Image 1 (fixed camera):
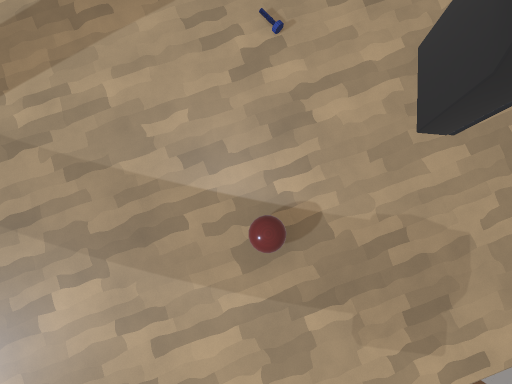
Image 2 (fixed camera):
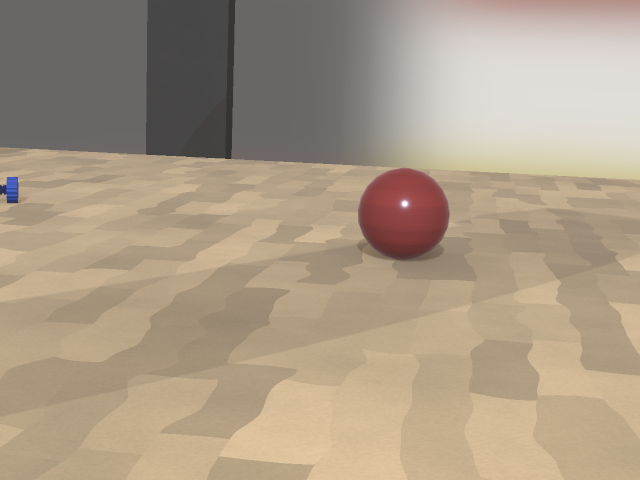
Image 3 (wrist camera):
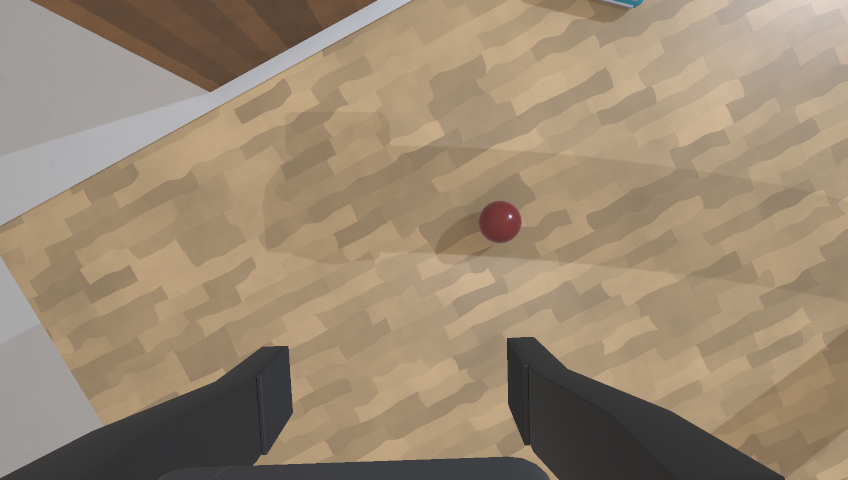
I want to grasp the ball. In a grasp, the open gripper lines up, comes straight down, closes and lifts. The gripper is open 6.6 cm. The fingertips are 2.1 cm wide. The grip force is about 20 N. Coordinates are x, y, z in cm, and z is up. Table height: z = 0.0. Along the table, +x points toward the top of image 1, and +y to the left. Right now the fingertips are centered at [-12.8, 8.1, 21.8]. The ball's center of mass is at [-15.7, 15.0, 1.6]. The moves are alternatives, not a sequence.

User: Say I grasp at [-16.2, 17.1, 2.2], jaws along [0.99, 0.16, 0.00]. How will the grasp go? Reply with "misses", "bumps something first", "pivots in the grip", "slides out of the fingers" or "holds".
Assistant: slides out of the fingers

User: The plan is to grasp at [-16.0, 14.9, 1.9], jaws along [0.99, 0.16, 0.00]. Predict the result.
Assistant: It's held firmly, and lifts cleanly.
